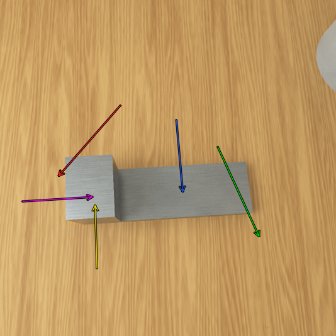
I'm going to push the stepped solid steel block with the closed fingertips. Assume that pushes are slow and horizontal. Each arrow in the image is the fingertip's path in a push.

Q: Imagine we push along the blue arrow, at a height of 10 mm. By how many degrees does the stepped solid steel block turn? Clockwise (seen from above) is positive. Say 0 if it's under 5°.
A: 26
